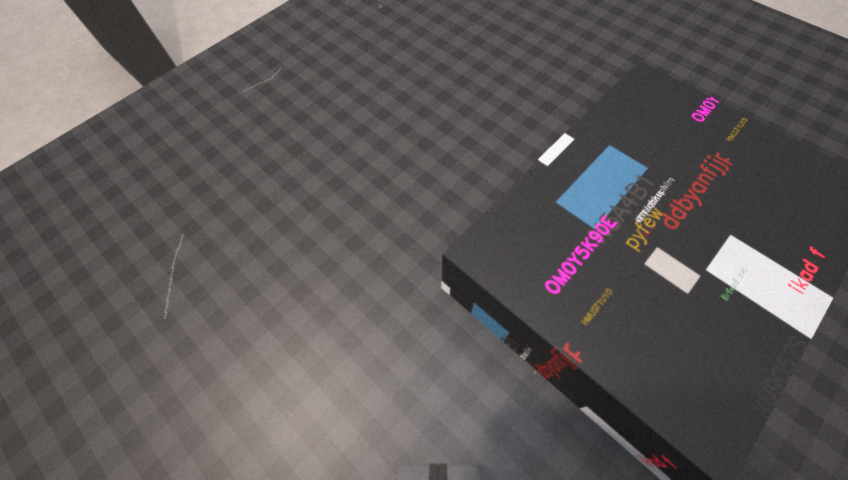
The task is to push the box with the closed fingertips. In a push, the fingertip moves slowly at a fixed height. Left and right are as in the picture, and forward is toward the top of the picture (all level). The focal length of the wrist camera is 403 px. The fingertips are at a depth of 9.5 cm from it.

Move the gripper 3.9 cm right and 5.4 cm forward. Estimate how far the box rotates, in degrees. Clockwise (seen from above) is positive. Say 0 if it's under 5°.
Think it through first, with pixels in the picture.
The push goes from (438, 470) to (567, 258).
In the picture, it goes mostly up.
The center of mass is at (649, 241).
The push's line passes left of the center of mass.
Pushing up, left of the center of mass, turns it clockwise.
Answer: 9

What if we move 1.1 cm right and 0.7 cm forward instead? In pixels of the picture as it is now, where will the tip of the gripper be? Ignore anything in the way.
(481, 436)

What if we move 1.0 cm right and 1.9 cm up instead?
(491, 475)
